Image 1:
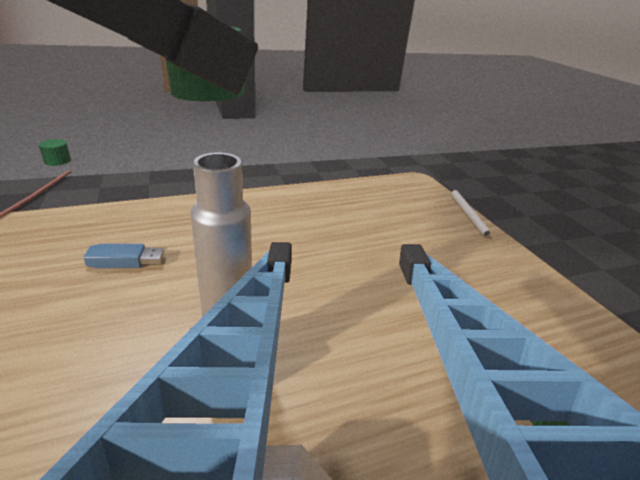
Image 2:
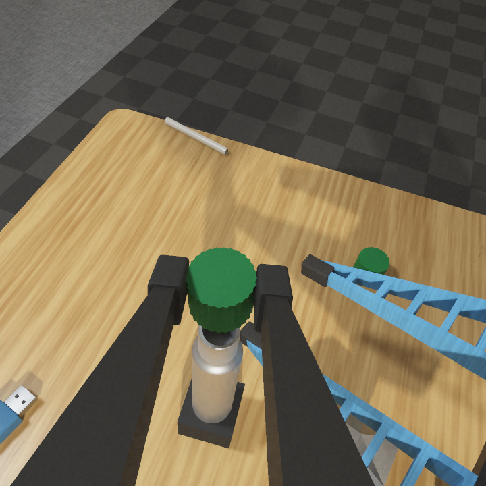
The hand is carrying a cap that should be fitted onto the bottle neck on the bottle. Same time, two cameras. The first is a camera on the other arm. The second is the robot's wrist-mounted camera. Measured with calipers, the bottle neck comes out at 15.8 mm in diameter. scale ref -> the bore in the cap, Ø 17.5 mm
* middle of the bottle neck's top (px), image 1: (217, 161)
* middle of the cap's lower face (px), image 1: (208, 92)
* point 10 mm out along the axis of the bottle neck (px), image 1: (215, 132)
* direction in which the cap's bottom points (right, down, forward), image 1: [-0.03, 0.85, 0.53]
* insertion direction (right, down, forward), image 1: [-0.07, 0.83, 0.55]
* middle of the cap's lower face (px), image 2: (221, 303)
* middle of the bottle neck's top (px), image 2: (219, 329)
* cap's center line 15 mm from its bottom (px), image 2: (221, 279)
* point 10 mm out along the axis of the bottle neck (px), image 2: (220, 317)
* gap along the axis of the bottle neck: 22 mm
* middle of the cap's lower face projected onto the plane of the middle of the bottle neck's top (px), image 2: (218, 332)
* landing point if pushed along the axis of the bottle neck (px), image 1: (213, 161)

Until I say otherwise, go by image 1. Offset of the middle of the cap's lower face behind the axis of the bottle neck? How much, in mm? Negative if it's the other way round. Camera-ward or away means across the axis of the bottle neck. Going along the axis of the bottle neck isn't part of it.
0

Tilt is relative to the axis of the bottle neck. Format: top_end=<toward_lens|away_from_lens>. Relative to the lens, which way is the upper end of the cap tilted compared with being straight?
top_end=away_from_lens

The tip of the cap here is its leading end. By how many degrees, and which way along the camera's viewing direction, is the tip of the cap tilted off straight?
2° toward the camera

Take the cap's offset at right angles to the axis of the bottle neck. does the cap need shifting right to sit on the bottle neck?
yes

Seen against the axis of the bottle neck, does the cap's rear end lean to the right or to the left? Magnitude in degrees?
left, 2 degrees

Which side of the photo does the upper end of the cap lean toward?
The left.

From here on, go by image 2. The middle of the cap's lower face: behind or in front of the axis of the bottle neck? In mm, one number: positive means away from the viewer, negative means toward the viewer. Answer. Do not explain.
-1

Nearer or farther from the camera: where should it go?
farther
